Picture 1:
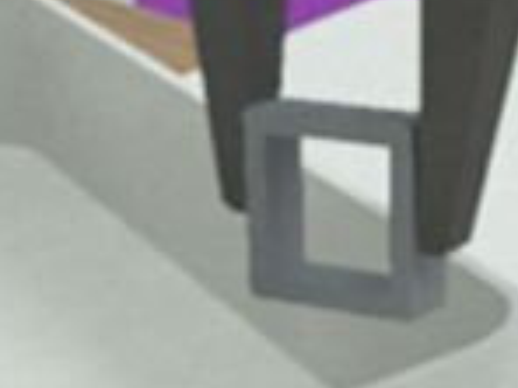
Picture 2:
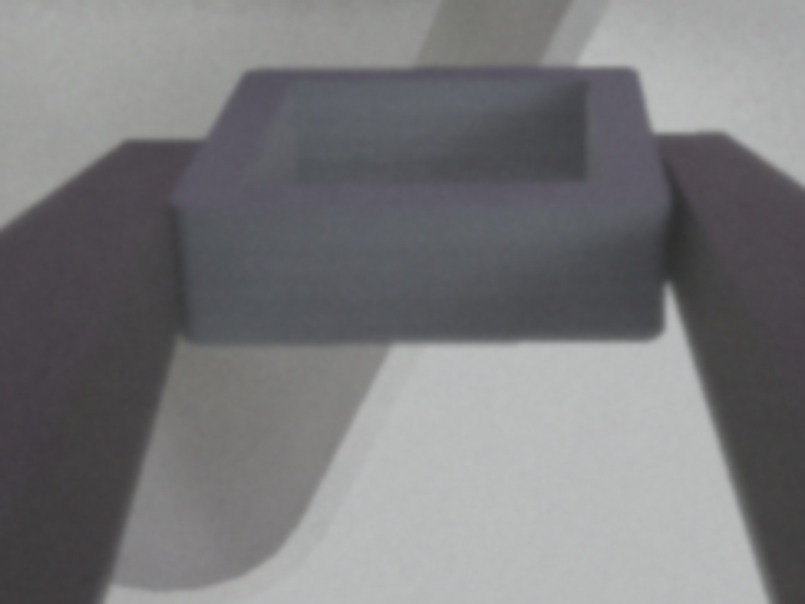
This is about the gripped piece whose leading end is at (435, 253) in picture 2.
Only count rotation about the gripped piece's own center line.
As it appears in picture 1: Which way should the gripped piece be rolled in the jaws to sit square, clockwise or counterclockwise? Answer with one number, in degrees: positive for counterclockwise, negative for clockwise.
-3.4

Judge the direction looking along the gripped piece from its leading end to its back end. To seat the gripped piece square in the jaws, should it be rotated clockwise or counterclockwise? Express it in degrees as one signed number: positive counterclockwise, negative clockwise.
-3.4
